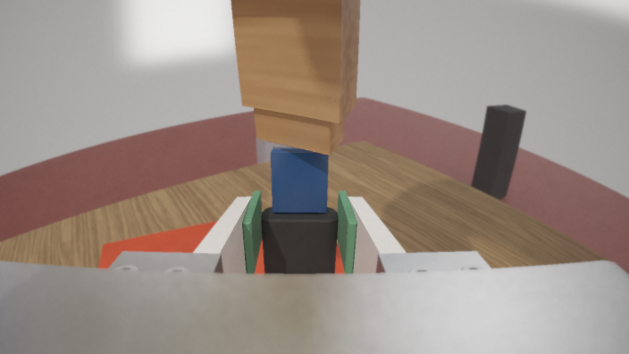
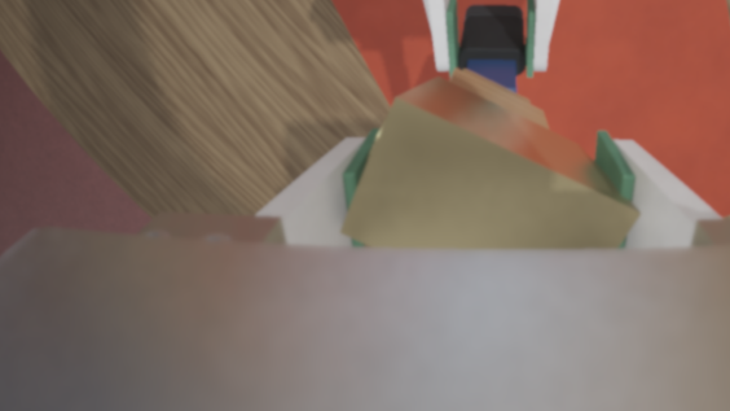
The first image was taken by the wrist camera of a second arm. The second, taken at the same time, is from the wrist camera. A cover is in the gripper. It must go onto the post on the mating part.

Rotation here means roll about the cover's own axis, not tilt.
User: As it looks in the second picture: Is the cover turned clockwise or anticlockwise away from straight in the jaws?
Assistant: Clockwise
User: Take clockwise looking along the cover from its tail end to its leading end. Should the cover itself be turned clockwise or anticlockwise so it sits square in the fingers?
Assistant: Anticlockwise
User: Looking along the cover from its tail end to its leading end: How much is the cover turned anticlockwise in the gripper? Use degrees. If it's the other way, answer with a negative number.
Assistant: -26
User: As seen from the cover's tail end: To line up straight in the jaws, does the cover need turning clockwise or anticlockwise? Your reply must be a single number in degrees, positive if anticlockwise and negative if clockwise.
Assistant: 26
